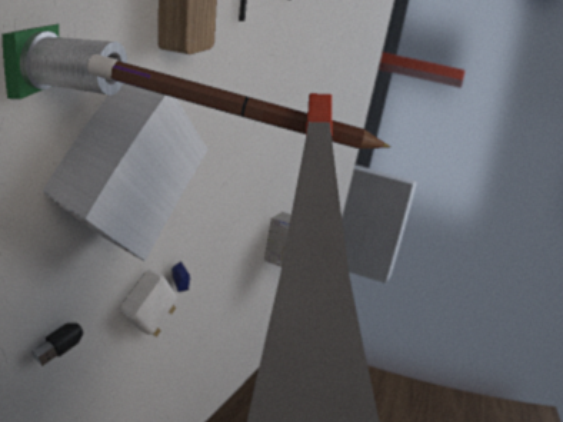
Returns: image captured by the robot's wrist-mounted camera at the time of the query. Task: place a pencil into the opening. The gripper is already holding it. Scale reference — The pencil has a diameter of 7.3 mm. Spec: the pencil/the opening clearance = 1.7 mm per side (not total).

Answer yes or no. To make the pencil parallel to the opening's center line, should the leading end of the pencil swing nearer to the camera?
No
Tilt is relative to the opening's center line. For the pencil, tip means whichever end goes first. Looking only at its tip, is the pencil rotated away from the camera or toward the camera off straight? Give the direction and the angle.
Toward the camera, 8°
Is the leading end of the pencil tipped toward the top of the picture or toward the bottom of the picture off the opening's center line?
Up
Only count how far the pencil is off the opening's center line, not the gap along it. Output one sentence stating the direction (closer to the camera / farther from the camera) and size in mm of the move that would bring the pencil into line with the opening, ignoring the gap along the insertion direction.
Move it 15 mm farther from the camera.
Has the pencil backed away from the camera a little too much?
No
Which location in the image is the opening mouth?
(112, 68)
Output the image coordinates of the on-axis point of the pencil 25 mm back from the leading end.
(152, 80)
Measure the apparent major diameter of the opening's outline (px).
28
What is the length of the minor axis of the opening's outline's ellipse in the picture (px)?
16
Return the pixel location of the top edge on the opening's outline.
(115, 54)
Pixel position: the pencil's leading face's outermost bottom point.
(89, 71)
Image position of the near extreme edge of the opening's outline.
(104, 67)
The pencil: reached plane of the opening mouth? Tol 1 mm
Yes
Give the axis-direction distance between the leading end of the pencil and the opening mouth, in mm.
1
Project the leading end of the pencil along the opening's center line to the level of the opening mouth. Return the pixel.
(90, 63)
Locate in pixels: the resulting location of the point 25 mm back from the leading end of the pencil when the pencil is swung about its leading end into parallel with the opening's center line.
(149, 70)
